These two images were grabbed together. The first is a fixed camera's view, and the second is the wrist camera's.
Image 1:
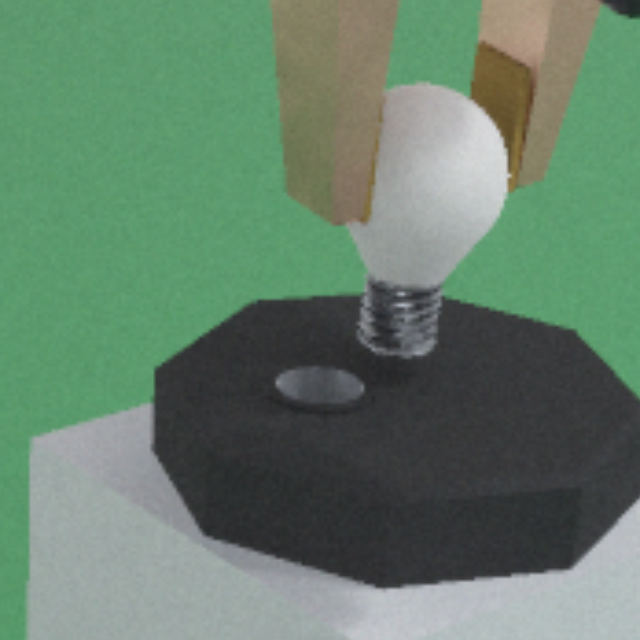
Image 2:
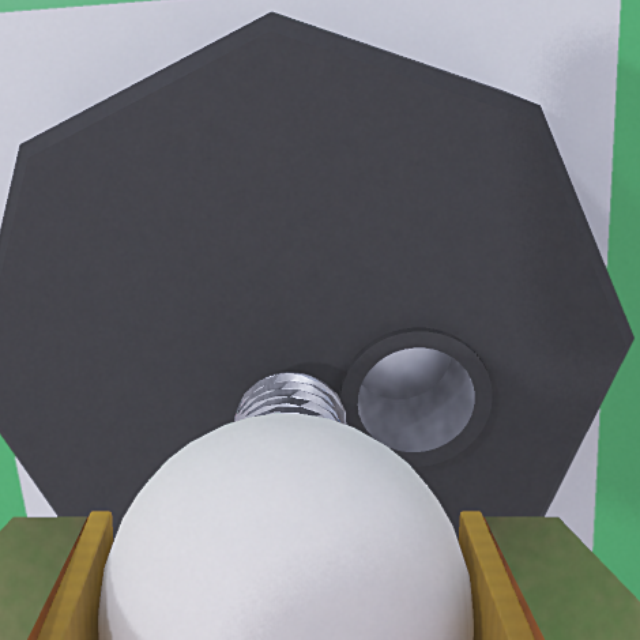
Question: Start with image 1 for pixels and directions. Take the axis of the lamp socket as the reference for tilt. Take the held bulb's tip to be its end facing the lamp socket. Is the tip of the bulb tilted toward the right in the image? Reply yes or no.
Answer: no

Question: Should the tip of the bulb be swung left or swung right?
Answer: It should be swung right.

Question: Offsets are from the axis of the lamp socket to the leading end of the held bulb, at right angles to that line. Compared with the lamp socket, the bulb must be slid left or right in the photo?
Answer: Left

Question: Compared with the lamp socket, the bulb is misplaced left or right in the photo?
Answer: Right

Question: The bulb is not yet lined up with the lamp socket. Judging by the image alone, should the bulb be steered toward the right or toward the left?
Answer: Toward the left

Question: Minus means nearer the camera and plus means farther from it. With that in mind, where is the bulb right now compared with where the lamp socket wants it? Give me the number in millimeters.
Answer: +10 mm

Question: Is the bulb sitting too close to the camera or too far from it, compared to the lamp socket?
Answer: Too far

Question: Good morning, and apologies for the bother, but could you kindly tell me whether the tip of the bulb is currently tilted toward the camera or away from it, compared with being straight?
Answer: Away
